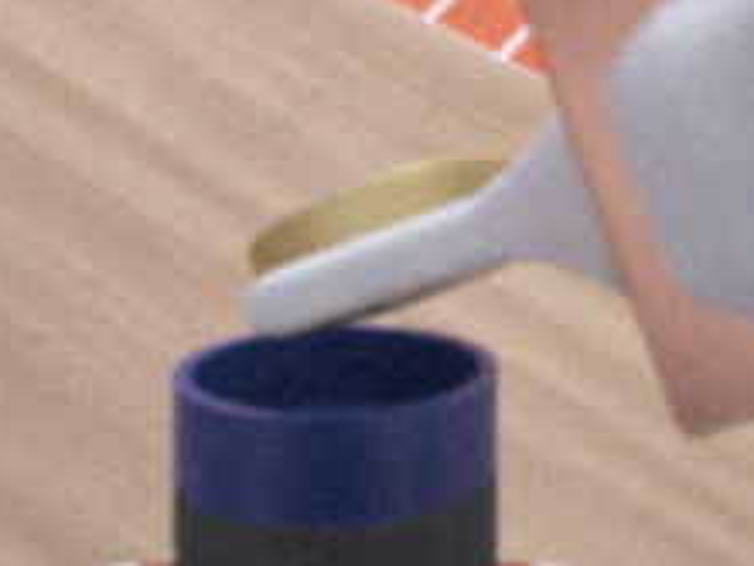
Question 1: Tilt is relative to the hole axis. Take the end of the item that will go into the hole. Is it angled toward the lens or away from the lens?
Toward the lens
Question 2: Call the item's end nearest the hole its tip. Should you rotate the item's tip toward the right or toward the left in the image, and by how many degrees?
Toward the left, 17.4°
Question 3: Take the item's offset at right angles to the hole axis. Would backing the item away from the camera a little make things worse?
No
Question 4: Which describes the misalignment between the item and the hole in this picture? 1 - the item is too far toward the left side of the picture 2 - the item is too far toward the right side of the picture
2
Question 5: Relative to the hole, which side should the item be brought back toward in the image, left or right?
Left
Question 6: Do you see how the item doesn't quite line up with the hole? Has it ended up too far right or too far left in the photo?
It's ended up too far right.
